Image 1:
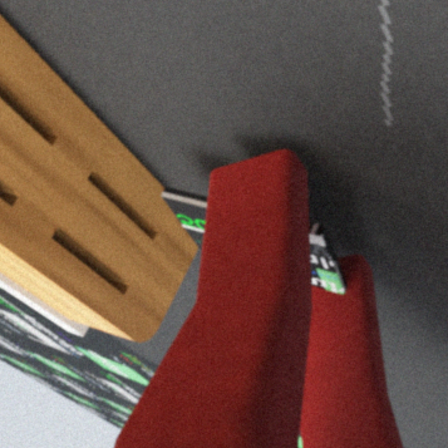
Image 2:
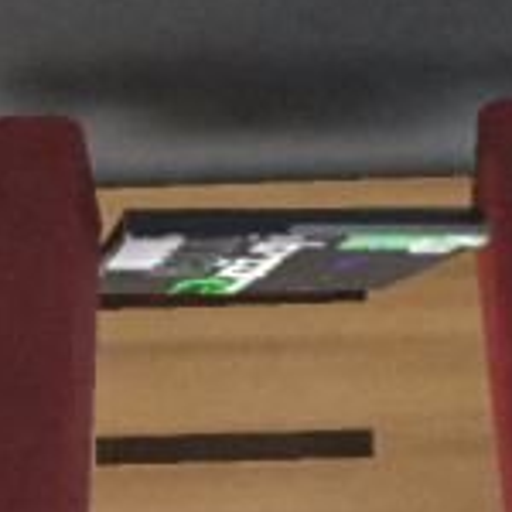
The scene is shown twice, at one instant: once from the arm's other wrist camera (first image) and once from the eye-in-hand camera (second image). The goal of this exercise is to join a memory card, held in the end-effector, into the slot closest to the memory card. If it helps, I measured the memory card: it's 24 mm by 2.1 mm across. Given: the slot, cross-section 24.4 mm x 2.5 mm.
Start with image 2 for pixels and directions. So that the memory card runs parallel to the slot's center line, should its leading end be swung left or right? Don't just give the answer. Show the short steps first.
Leading end at [235, 279]
30 mm back along its center line: [305, 227]
If it were straight, that would be at [216, 235]
The difference has a component of 89.3 px right
At about 15.31 px/mm, that's 89.3 / 15.31 = 5.8 mm
Its tail end leans asin(5.8 / 30) = 11° that way, so its leading end points left
So: right
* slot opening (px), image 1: [125, 206]
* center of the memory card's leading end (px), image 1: [184, 222]
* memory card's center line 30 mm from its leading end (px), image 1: [325, 260]
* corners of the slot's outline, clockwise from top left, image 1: [93, 168], [158, 231], [153, 240], [87, 179]
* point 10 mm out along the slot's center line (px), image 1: [160, 213]
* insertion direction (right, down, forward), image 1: [-0.82, -0.08, 0.56]
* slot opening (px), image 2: [229, 292]
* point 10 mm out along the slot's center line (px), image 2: [224, 281]
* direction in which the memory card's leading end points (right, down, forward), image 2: [-0.14, 0.27, 0.95]
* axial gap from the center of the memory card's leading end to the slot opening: 16.1 mm
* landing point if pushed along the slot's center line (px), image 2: [242, 296]
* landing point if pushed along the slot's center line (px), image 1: [127, 211]
